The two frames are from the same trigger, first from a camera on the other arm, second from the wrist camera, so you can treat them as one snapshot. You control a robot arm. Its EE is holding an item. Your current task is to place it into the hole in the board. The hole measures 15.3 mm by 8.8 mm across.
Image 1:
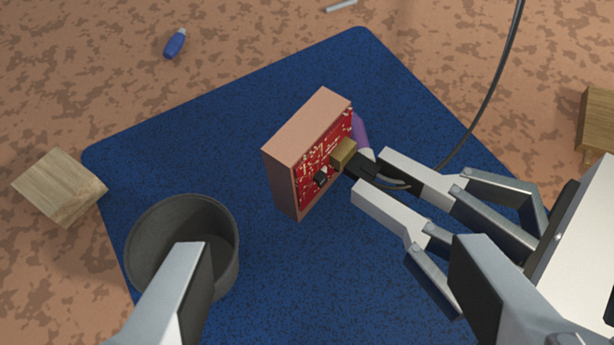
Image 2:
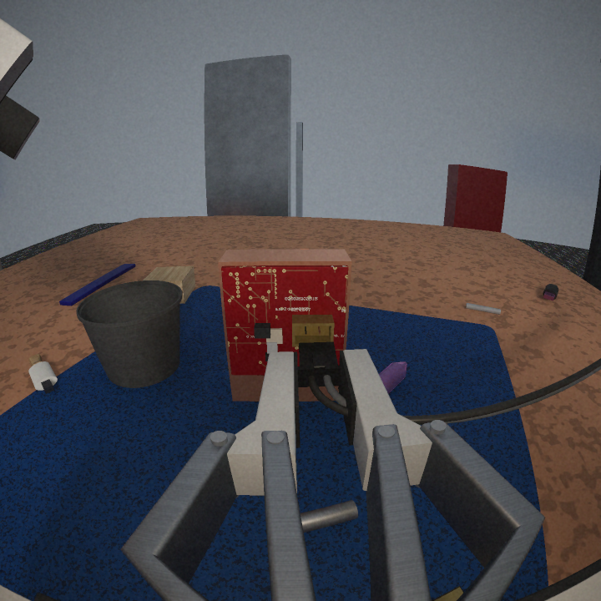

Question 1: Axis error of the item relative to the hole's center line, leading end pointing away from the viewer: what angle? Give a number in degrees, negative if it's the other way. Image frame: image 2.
-4
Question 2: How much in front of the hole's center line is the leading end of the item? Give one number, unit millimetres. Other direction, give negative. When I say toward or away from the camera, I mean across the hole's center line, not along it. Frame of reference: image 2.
-7.3
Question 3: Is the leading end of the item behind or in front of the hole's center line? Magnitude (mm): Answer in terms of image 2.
7.3 mm behind
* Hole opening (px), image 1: [348, 157]
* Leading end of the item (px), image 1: [349, 161]
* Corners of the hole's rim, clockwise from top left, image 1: [355, 145], [354, 152], [341, 168], [341, 161]
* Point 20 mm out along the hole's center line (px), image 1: [374, 173]
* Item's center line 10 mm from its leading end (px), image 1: [362, 170]
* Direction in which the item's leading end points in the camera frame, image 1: [-0.79, -0.55, 0.27]
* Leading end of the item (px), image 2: [316, 350]
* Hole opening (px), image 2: [313, 335]
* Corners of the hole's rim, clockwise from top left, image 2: [295, 326], [331, 325], [330, 343], [295, 344]
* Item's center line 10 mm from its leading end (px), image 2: [317, 363]
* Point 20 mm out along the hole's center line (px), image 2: [316, 360]
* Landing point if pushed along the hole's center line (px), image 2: [316, 349]
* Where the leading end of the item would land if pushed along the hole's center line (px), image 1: [349, 161]
